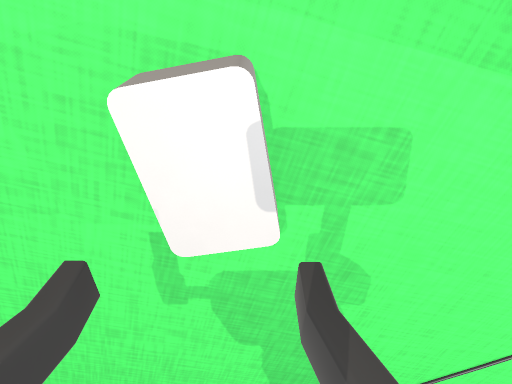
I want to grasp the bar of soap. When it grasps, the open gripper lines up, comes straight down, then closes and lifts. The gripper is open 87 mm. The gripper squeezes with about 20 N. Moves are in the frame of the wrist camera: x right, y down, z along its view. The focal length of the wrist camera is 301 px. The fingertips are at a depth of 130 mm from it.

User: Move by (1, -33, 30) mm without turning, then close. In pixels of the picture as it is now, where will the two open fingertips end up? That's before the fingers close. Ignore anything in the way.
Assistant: (125, 201) and (290, 202)

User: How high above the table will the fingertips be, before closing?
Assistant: 13 mm

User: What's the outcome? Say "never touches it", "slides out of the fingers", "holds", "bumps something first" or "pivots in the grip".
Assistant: holds

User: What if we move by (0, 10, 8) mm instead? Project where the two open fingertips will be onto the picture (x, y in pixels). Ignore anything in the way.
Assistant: (103, 296) and (294, 297)

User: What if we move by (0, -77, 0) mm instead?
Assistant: (94, 100) and (296, 102)

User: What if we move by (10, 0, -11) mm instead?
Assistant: (105, 288) and (325, 289)

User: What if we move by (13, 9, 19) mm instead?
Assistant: (141, 286) and (316, 287)

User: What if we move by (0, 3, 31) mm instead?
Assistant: (125, 267) and (288, 268)

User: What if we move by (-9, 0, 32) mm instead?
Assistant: (109, 262) and (271, 263)
